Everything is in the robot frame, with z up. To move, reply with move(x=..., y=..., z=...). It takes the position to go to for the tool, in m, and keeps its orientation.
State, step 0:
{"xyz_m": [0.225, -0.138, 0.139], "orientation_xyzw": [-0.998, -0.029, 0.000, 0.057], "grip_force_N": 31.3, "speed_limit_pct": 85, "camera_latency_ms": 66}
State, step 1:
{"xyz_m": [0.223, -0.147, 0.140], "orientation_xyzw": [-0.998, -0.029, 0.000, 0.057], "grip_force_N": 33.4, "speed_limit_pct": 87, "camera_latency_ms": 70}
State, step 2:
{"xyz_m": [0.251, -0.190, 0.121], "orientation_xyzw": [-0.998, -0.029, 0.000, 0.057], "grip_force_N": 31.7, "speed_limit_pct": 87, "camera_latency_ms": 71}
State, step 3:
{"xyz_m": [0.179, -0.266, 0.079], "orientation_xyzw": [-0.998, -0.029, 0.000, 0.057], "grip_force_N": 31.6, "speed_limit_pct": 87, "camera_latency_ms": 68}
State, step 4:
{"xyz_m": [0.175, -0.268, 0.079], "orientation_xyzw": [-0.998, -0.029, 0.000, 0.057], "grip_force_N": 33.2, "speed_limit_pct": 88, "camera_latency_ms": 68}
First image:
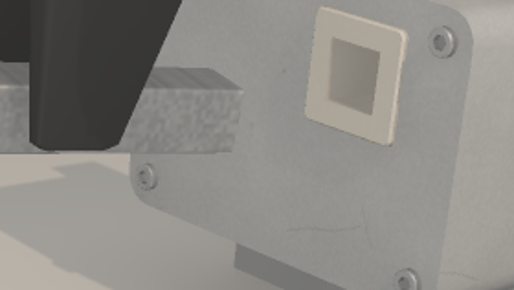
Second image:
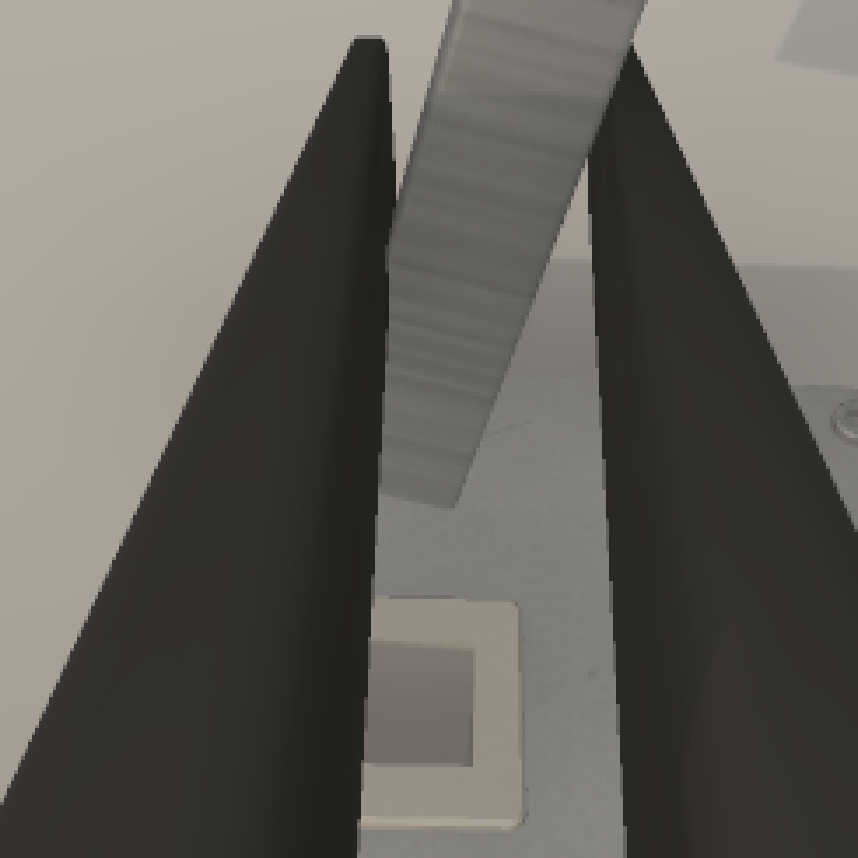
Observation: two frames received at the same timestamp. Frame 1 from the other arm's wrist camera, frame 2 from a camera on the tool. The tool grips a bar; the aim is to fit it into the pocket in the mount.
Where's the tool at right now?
[0.175, -0.268, 0.079]

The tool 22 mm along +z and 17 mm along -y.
move(x=0.175, y=-0.285, z=0.101)
